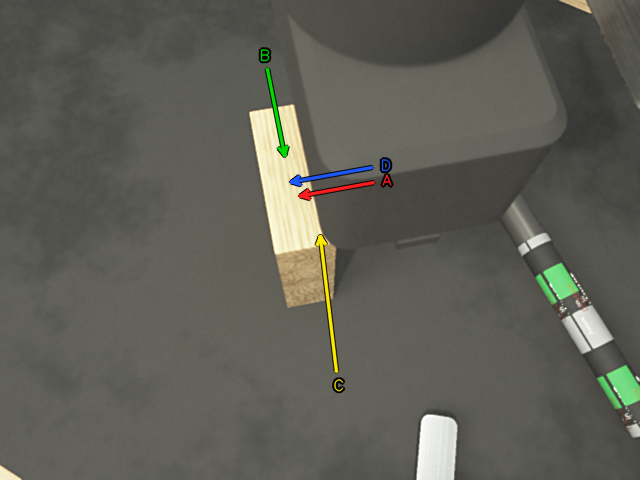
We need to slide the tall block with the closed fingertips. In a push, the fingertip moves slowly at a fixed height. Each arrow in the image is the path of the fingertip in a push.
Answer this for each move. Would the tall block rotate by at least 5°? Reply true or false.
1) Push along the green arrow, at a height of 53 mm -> false
